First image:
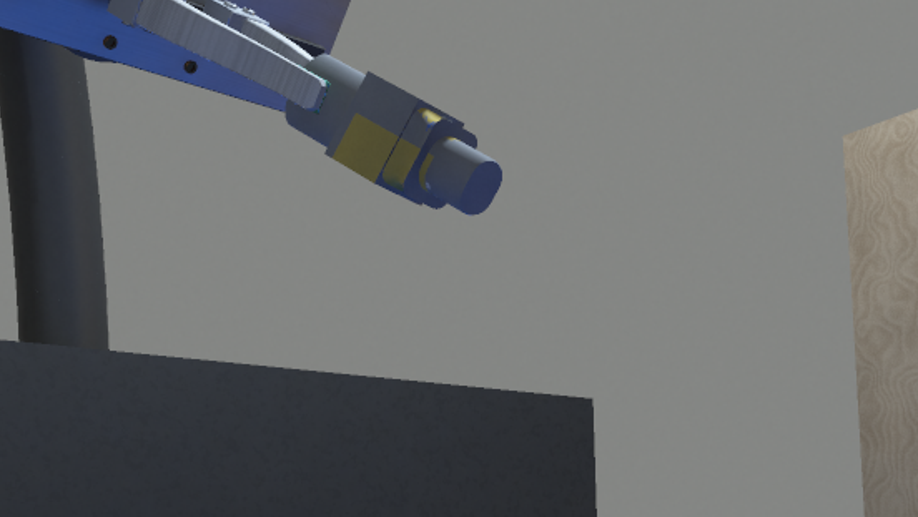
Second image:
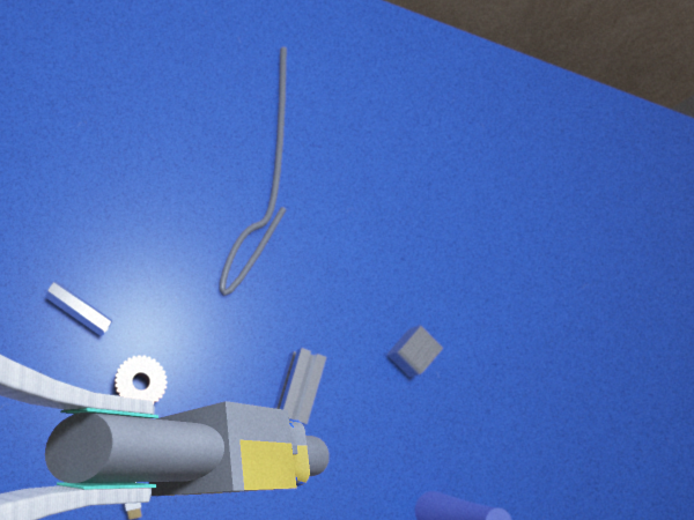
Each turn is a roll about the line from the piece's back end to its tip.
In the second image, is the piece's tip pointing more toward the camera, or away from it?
Away

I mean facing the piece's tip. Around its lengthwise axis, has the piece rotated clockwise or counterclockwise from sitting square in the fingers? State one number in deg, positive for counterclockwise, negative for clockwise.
-8

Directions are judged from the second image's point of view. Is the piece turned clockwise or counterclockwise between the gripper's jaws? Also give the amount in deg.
Counterclockwise, 8°

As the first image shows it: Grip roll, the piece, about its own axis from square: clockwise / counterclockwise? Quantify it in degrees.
Clockwise, 8°
